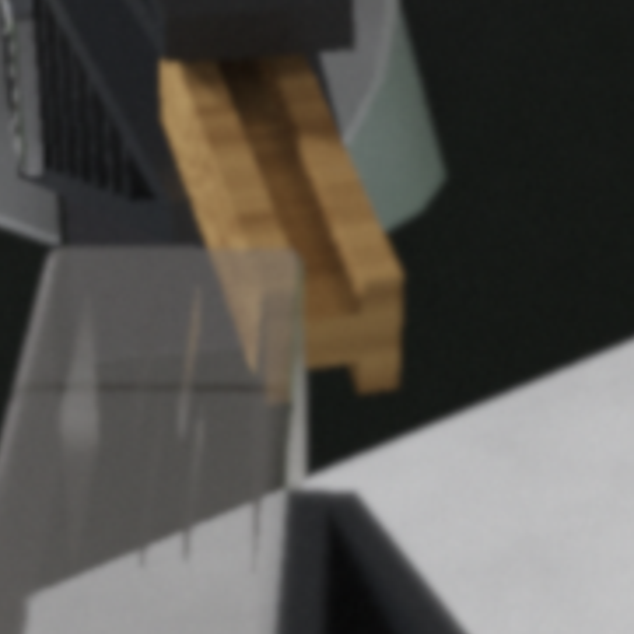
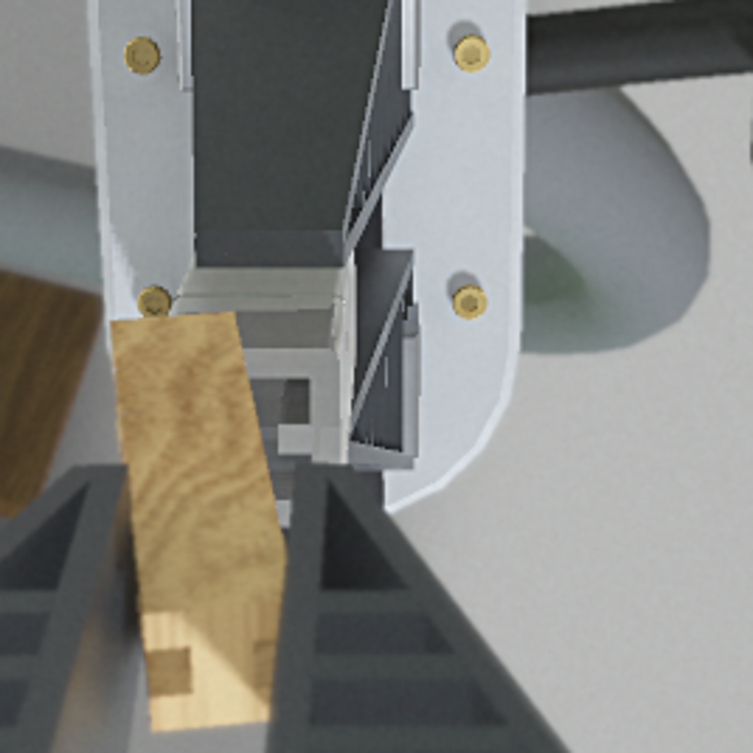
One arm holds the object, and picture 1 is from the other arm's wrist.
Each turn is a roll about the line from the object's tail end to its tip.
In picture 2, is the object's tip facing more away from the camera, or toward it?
away
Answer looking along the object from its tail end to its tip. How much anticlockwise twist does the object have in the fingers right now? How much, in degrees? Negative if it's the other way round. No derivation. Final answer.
-1
